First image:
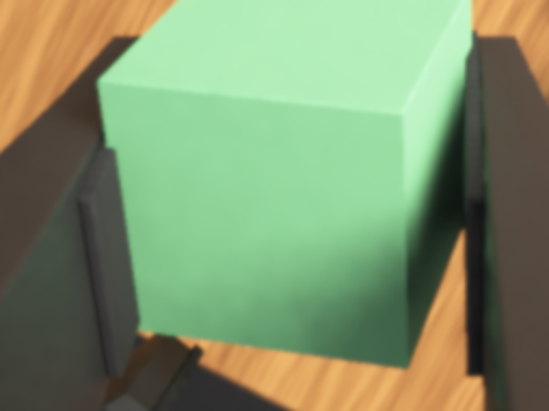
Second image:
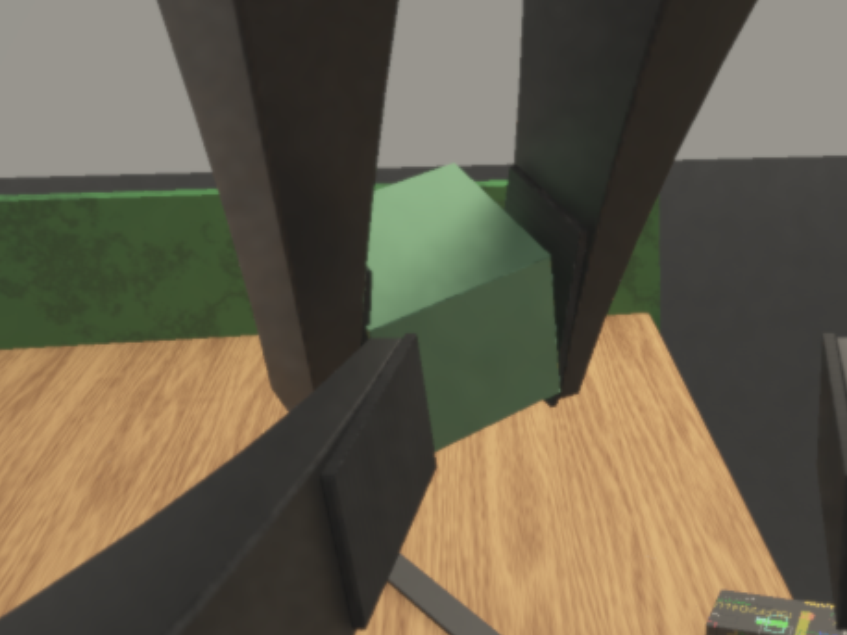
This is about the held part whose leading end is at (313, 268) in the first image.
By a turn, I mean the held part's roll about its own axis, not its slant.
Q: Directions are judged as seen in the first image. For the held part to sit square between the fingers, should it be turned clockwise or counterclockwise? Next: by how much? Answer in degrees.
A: counterclockwise, 13°
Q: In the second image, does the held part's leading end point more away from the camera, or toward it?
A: toward
